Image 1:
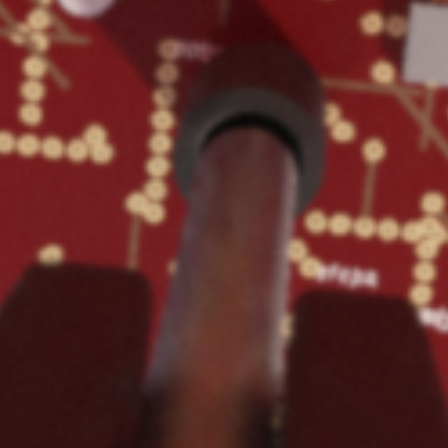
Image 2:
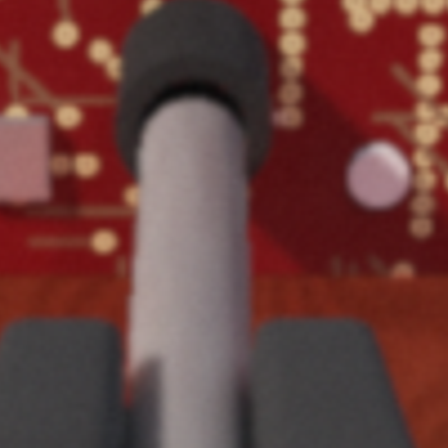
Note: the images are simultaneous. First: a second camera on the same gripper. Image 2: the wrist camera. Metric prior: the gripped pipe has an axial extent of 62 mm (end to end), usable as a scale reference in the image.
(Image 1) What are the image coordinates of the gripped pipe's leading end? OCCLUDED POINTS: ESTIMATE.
[246, 176]
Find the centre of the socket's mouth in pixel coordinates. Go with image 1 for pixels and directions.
[248, 160]
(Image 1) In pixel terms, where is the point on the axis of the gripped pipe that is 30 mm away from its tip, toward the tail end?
[217, 362]
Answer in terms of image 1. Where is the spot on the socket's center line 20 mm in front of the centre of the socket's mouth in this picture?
[230, 268]
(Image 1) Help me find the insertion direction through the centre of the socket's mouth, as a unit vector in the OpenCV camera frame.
[0.00, -0.18, 0.98]
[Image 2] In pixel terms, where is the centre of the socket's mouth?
[193, 131]
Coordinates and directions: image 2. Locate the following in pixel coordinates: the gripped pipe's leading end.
[193, 148]
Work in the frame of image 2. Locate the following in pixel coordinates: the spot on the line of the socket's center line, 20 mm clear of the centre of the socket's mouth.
[192, 255]
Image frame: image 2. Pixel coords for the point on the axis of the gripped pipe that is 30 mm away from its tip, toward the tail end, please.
[190, 352]
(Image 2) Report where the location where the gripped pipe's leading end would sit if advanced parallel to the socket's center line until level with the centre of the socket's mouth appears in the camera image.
[193, 130]
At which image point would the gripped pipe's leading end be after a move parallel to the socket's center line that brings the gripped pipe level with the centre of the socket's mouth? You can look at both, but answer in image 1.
[248, 161]
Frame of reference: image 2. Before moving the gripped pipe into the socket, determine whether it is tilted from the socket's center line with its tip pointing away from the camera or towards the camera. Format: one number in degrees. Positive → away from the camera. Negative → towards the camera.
0
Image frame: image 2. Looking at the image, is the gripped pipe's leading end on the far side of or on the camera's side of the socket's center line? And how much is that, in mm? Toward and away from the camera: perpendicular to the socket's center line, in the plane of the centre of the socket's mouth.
0.0 mm
